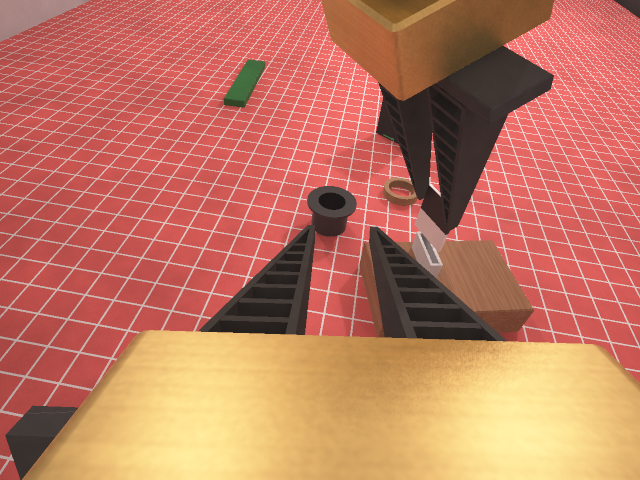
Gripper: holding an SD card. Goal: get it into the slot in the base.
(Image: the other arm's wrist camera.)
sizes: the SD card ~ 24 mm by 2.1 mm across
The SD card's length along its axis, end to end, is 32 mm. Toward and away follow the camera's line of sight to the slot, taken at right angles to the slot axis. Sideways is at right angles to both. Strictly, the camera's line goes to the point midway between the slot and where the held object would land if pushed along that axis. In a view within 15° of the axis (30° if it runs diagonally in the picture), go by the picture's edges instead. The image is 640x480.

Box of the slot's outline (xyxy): [420, 233, 439, 263]
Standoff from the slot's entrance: 8.7 mm
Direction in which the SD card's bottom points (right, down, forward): [-0.08, 0.68, 0.73]
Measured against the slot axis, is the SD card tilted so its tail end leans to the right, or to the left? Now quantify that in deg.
1° right
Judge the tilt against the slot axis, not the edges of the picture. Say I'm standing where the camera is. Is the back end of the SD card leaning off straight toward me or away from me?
Toward
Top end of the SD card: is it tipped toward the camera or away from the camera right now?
toward
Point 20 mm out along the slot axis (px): (438, 223)
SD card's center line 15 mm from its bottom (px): (434, 219)
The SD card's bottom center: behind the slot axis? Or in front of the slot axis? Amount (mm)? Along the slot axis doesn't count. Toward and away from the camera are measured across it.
1.9 mm in front
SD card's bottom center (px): (427, 237)
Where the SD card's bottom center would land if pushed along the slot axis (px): (423, 247)
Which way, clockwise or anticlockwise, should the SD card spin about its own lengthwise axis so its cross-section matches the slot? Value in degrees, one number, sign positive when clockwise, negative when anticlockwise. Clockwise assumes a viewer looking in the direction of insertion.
19
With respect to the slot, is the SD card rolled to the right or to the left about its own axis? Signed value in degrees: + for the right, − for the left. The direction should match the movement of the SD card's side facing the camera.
19
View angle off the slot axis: 49°
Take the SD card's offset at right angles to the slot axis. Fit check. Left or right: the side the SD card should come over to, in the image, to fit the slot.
Right
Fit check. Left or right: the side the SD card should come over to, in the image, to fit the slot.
Right
